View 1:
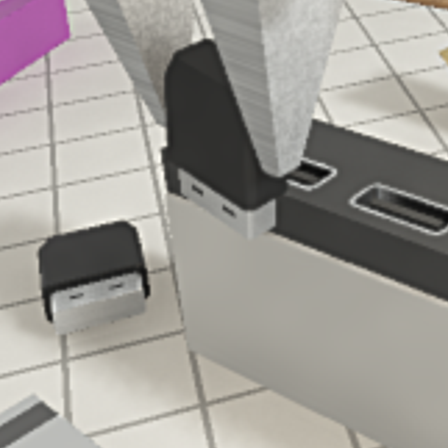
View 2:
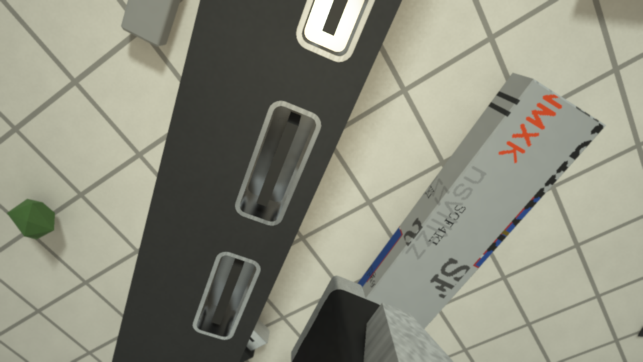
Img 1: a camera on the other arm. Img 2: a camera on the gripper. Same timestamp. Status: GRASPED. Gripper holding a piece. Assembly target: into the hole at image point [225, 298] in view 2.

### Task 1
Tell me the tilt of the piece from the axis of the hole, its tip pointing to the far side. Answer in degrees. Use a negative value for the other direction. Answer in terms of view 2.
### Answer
9.1
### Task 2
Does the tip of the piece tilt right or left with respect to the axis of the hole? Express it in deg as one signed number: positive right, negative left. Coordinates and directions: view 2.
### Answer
-2.9
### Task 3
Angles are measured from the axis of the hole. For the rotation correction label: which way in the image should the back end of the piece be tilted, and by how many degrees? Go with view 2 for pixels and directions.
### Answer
Left, 2.9°
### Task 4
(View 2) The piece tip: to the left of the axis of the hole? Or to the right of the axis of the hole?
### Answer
right
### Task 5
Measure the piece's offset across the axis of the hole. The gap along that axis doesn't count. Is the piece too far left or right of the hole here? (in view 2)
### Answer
right
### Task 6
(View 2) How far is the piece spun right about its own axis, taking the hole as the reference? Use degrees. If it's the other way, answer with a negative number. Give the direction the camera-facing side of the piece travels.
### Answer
4.1
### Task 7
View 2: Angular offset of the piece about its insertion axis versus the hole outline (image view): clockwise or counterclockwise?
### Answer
clockwise
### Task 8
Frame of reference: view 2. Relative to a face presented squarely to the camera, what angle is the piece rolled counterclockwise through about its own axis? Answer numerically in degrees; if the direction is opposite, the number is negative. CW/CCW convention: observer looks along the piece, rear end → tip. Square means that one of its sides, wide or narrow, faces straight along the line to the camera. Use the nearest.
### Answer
-32.4
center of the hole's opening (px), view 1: (284, 166)
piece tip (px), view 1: (227, 208)
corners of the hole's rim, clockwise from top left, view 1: (235, 161), (260, 146), (335, 171), (311, 188)
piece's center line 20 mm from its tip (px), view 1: (226, 134)
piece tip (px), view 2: (325, 320)
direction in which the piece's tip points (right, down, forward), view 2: [-0.07, -0.27, 0.96]
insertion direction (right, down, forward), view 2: [0.01, -0.41, 0.91]
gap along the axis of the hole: 3 mm
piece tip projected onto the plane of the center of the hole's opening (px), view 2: (325, 311)
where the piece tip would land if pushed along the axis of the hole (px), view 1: (229, 220)
